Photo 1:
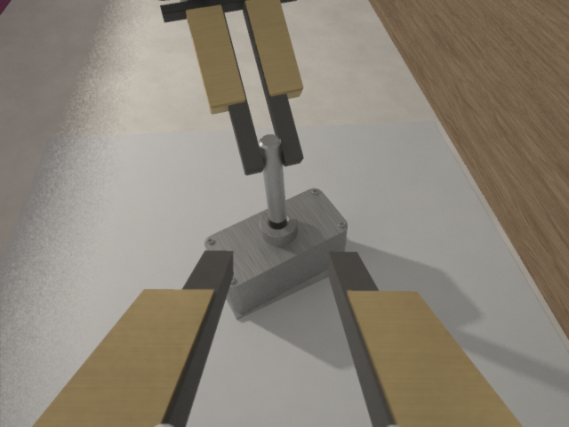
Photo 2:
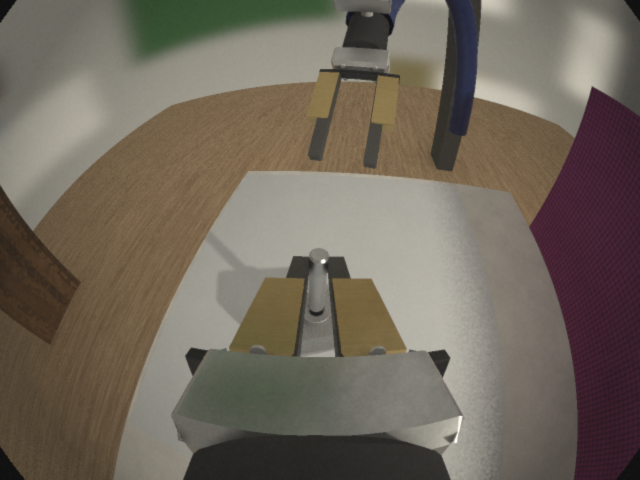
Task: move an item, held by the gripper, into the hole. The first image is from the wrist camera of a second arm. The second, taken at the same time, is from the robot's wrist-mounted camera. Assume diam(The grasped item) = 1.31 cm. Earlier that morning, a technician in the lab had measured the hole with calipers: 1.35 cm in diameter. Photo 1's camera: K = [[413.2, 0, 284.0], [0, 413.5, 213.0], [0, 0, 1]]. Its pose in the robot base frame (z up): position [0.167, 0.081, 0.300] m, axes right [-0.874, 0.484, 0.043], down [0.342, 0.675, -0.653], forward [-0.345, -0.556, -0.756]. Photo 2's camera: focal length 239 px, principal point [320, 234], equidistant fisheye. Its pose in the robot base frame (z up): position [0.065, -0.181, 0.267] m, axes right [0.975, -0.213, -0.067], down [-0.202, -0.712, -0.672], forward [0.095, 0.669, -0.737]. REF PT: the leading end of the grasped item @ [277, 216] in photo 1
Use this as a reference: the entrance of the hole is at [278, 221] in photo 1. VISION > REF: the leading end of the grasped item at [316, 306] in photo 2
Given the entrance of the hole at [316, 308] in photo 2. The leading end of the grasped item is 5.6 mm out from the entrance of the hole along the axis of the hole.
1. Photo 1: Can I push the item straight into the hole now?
Yes. It's lined up and straight, so slide it straight in.

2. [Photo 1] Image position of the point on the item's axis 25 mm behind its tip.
[275, 194]

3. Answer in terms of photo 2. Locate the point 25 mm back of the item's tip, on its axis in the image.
[317, 292]

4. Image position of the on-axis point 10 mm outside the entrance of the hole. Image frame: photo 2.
[316, 304]

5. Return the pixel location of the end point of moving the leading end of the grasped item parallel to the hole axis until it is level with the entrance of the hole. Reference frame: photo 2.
[316, 308]

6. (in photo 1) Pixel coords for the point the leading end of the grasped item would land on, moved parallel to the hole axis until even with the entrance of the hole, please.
[278, 221]
